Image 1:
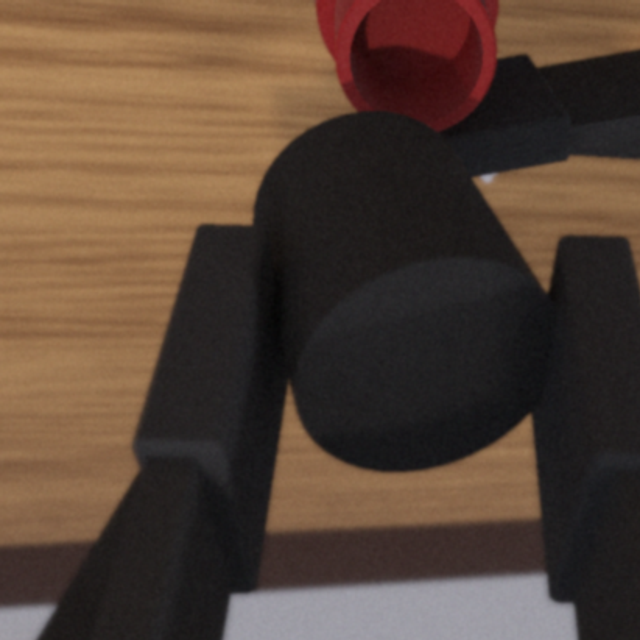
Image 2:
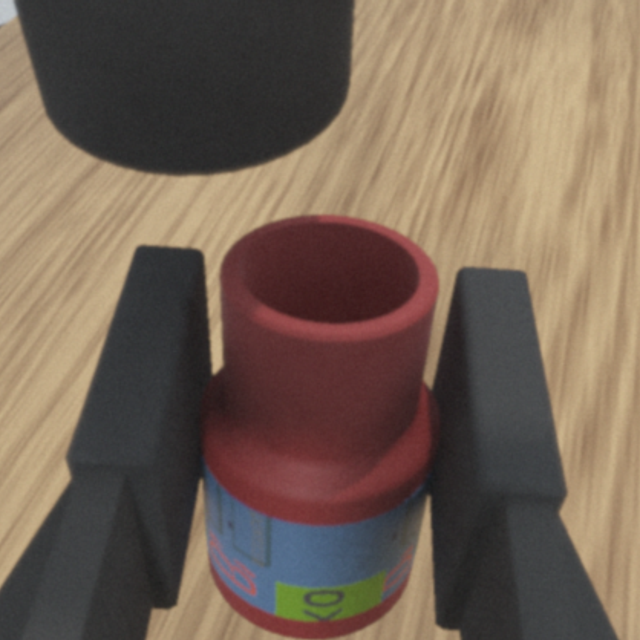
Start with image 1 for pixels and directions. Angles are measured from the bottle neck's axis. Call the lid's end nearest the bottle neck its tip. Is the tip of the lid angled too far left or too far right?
Too far left

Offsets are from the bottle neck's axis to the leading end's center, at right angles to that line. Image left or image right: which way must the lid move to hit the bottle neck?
Image right

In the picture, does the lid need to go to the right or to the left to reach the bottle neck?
It needs to go to the right.

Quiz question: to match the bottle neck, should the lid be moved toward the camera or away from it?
Toward it

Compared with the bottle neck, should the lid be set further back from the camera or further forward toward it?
Further forward
